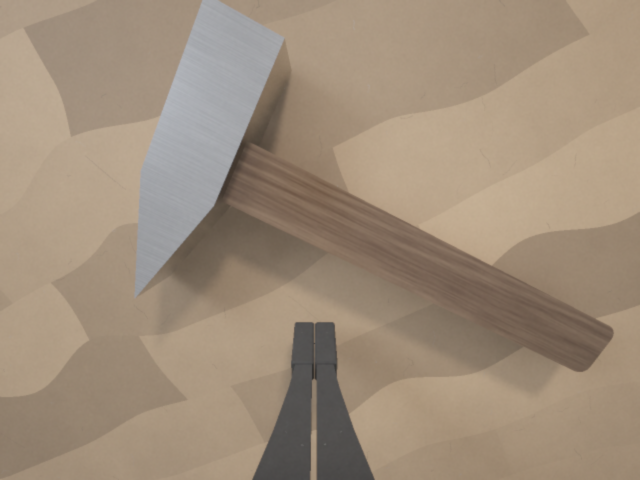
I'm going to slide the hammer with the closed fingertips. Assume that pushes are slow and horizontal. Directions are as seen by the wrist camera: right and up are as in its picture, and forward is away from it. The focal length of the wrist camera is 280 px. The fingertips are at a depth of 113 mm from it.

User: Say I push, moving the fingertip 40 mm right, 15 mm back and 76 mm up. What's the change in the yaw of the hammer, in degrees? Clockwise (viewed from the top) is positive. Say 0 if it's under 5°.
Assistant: -45
